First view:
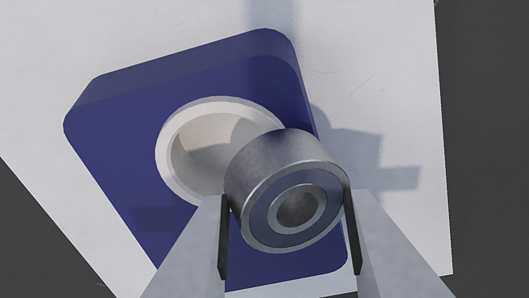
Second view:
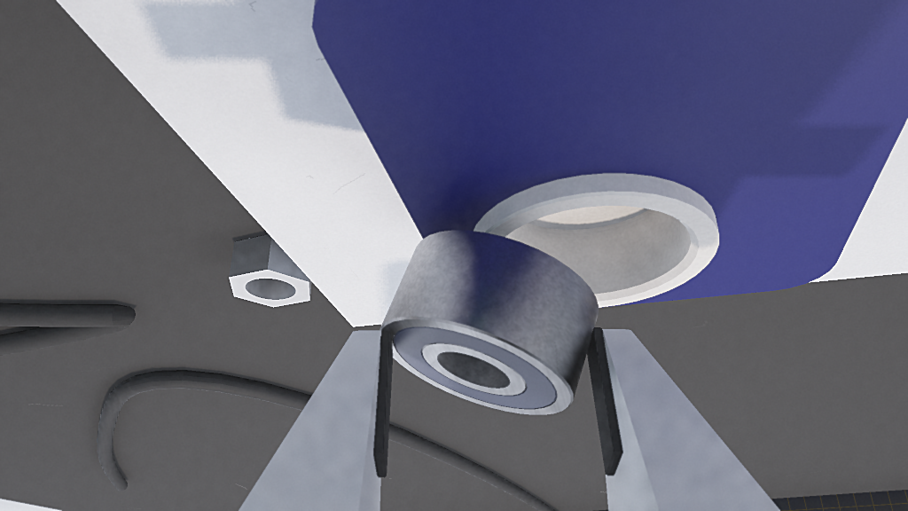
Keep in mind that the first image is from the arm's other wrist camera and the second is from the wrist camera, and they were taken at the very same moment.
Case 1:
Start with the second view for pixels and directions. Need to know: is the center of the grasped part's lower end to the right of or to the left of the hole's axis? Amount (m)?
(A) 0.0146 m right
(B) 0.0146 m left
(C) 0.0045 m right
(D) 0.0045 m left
B
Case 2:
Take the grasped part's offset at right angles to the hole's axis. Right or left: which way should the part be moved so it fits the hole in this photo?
right
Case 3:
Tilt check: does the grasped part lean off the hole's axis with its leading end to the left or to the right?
Right
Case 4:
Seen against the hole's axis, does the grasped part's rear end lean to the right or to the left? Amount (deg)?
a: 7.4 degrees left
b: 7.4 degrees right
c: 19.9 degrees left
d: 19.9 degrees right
c
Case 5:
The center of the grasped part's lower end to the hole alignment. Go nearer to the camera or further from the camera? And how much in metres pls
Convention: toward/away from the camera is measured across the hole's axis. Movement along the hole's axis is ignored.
Further, 0.0035 m
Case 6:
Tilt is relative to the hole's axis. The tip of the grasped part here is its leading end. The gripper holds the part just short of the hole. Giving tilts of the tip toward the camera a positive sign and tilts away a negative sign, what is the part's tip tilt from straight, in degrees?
-3.7°
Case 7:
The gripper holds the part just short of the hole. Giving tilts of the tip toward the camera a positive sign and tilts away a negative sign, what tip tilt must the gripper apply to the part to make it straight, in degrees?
+3.7°
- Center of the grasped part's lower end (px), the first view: (276, 175)
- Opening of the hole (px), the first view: (224, 162)
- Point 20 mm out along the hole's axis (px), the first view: (218, 210)
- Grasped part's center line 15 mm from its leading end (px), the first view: (297, 210)
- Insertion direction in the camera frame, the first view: [0.00, -0.59, 0.81]
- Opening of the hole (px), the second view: (592, 260)
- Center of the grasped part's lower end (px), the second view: (503, 286)
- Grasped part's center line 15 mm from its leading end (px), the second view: (473, 370)
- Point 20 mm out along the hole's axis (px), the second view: (604, 375)
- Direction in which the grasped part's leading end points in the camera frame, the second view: [0.34, -0.82, 0.45]
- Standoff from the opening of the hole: 0.0055 m
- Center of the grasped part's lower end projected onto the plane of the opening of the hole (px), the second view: (502, 256)
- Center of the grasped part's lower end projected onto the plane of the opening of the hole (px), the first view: (275, 163)
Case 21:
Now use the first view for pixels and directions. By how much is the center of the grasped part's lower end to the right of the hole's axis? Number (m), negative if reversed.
0.0150
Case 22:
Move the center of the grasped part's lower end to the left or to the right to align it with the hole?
Left
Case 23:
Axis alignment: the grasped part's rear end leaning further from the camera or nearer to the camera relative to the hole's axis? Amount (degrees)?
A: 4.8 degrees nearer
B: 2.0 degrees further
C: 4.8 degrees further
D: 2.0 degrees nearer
D
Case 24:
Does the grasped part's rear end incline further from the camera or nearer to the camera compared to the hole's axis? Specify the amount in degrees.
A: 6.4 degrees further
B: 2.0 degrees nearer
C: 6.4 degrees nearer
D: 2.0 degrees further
B
